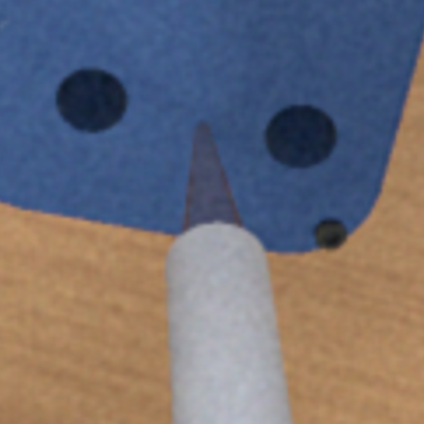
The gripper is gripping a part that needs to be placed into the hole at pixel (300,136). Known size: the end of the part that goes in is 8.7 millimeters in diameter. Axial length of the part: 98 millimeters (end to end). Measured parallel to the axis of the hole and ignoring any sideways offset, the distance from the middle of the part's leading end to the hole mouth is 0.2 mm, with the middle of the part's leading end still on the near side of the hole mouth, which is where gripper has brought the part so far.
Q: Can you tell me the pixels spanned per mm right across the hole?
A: 7.6
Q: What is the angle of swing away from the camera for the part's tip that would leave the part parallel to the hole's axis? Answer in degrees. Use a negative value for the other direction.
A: +1.5
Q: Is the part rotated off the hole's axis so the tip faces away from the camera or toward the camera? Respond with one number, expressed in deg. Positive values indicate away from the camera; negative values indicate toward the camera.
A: -1.5
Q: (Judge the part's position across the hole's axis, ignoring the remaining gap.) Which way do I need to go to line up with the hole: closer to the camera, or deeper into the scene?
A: Deeper into the scene.
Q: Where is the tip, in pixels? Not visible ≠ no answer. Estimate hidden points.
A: (202, 127)
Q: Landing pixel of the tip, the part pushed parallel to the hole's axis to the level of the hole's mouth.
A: (202, 126)
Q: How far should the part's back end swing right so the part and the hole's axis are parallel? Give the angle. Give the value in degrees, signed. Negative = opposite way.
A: -2.5
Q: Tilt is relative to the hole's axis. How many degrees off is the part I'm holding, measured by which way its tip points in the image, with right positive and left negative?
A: -2.5°
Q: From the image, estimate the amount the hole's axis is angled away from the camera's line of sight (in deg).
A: 27.6°
